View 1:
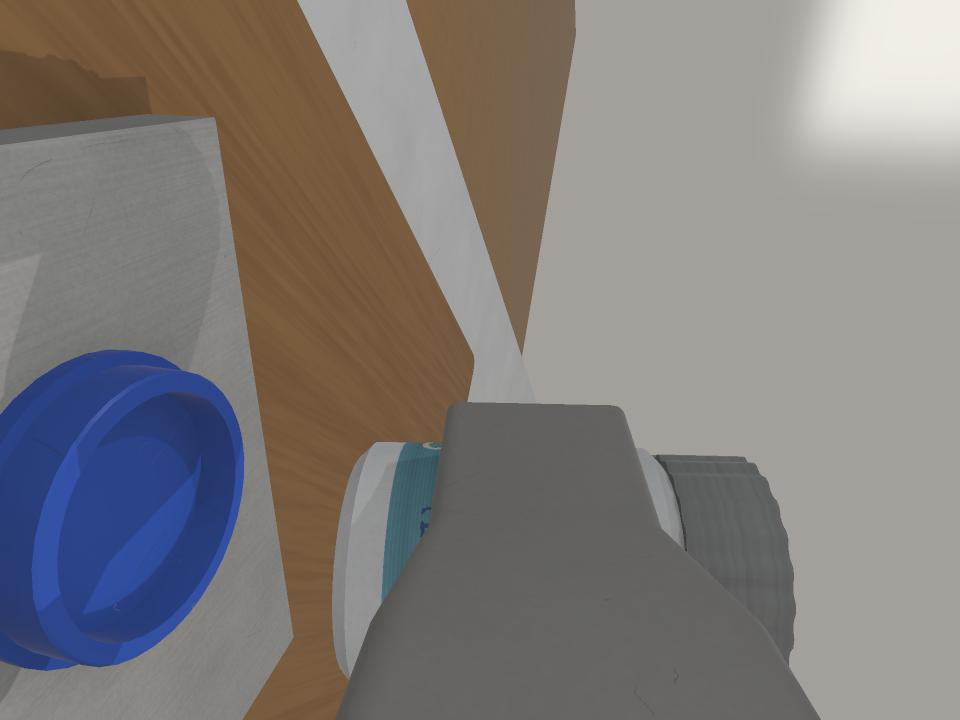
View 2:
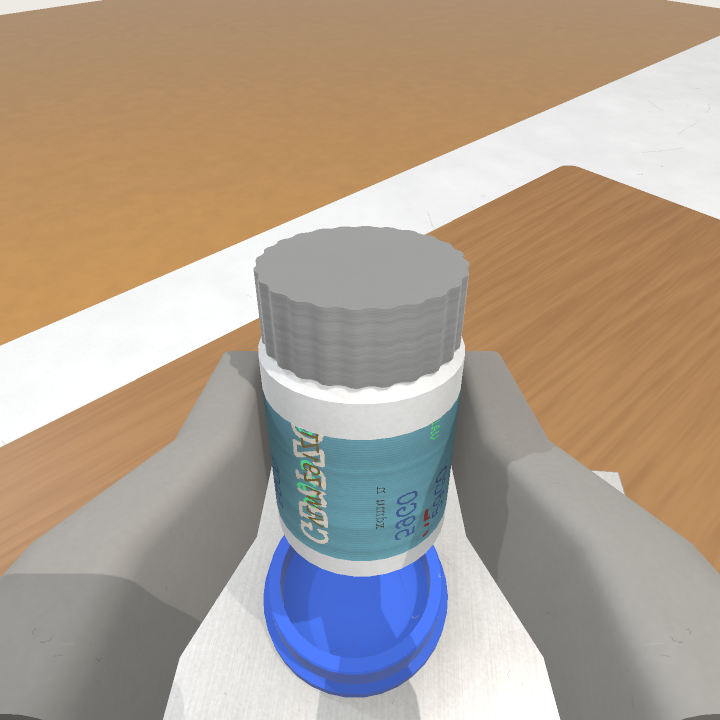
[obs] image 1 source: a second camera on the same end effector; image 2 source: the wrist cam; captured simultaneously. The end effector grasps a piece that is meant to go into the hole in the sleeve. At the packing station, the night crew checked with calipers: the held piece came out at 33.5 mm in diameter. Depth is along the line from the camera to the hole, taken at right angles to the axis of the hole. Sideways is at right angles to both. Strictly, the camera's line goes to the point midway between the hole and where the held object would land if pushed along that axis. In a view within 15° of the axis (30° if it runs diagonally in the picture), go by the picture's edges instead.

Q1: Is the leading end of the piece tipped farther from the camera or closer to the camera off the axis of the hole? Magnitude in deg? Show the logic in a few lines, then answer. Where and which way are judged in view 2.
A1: If it were straight, the piece would be seen about 29° from end-on
It's seen about 41° from end-on
Its rear end leans 41 - 29 = 12° farther from the camera, so its leading end points closer to the camera
So: Closer, 12 degrees
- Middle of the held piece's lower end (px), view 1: (359, 559)
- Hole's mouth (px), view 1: (162, 512)
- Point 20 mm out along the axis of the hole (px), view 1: (281, 535)
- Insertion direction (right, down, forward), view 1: [-0.97, -0.12, 0.21]
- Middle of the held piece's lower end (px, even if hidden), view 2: (361, 509)
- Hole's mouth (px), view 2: (355, 574)
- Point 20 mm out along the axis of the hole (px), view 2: (354, 536)
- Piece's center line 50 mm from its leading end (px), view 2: (361, 286)
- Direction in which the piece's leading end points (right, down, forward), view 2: [0.00, 0.84, 0.54]
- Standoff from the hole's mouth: 31.9 mm
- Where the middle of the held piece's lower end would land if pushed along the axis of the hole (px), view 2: (362, 574)
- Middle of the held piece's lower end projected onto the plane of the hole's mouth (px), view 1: (165, 520)

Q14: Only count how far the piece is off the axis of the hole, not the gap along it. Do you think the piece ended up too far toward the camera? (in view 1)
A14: No

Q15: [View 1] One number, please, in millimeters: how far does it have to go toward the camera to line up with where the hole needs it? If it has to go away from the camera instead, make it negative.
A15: +1.2 mm
